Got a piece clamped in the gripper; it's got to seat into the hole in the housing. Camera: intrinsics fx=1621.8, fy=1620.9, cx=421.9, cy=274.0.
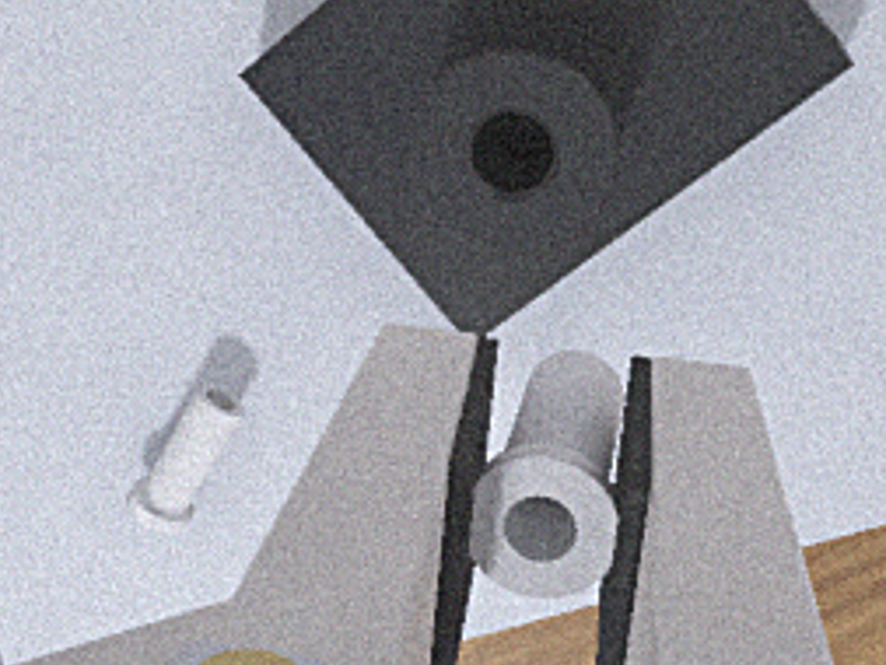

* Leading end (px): [575, 395]
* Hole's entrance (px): [511, 155]
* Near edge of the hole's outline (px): [521, 115]
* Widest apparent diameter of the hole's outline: 83 px
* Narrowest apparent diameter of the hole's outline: 80 px
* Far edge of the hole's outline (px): [501, 193]
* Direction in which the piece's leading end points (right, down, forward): [0.19, -0.32, 0.93]
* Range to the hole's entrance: 17.6 cm
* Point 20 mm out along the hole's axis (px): [490, 208]
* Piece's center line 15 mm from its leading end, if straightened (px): [559, 492]
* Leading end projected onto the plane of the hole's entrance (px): [612, 158]
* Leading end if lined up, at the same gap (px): [422, 387]
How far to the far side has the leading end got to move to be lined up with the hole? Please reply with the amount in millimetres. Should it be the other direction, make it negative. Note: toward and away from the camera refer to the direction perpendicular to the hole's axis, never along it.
2.5
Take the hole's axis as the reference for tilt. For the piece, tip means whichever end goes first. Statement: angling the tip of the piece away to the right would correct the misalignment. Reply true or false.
false
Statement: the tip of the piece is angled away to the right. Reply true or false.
true
